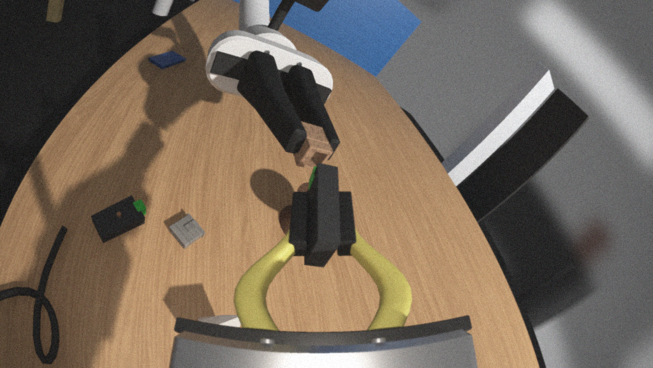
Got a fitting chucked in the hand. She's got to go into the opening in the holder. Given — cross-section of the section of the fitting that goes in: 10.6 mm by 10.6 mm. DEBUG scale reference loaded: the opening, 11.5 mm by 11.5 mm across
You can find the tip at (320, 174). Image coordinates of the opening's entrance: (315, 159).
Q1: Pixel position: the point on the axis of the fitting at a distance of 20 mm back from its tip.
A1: (320, 201)
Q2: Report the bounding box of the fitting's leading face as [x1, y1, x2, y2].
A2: [310, 166, 331, 181]
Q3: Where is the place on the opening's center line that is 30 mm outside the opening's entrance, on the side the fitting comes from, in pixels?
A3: (331, 201)
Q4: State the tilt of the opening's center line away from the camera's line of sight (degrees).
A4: 50
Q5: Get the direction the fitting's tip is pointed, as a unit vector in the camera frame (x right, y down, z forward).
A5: [0.00, -0.71, 0.70]
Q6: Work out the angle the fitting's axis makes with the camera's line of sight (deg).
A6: 43
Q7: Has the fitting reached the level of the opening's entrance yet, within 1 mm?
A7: No
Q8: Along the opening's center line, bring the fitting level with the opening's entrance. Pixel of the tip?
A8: (315, 159)
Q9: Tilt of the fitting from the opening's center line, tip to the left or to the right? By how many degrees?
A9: 14° right
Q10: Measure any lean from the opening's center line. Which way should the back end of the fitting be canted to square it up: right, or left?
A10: It should be canted right.
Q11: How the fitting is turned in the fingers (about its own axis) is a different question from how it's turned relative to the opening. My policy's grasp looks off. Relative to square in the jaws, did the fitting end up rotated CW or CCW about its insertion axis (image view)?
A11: CW
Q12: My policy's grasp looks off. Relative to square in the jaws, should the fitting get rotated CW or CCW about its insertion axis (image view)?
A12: CCW
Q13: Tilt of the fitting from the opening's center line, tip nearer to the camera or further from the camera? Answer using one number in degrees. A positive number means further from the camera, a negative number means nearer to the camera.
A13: 12
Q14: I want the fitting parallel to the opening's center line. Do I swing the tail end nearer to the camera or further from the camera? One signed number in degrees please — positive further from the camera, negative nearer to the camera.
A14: 12
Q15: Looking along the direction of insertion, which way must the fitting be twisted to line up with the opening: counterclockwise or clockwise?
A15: clockwise
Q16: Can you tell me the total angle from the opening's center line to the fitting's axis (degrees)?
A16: 18
